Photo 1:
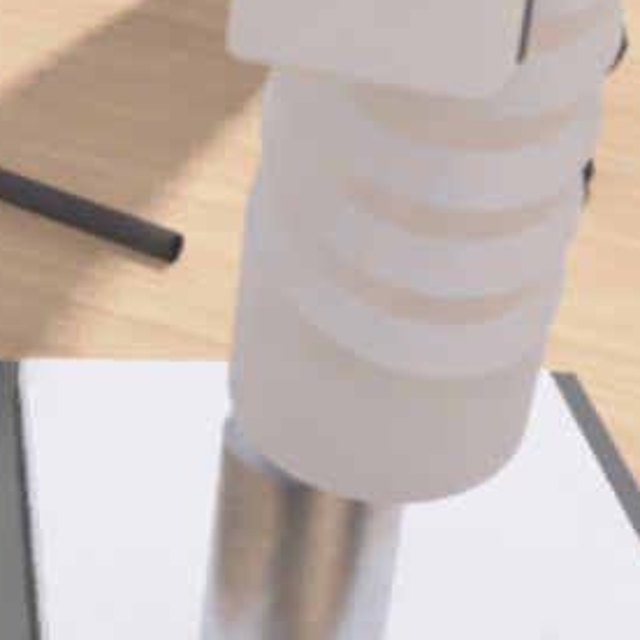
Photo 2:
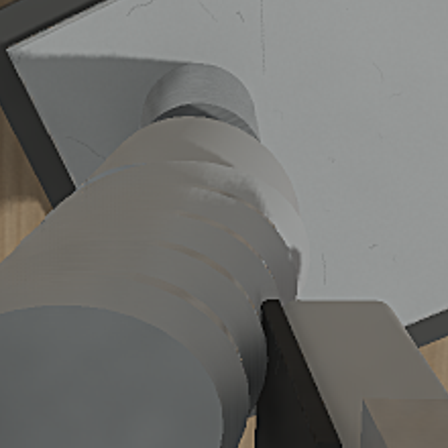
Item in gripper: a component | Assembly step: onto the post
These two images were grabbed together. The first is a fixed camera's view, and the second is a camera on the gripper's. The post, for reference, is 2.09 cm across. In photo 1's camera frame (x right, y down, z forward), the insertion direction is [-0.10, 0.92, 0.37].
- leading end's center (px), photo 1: (377, 392)
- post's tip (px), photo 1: (318, 437)
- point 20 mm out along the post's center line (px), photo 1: (340, 273)
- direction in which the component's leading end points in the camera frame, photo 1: [-0.08, 0.81, 0.59]
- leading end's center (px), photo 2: (197, 215)
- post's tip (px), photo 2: (198, 166)
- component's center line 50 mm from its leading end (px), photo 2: (98, 358)
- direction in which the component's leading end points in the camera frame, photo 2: [0.33, -0.24, 0.91]
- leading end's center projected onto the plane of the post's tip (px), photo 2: (197, 201)
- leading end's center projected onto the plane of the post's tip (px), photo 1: (369, 451)
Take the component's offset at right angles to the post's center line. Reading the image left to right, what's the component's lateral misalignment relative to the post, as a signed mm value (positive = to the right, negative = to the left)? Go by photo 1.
+5.6 mm
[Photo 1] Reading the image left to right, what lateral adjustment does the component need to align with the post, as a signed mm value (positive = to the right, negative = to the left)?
-5.6 mm
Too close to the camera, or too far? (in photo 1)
Too close.
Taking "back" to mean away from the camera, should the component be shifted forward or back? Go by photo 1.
back
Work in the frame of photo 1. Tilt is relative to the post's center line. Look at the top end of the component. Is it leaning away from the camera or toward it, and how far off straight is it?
Toward the camera, 14 degrees
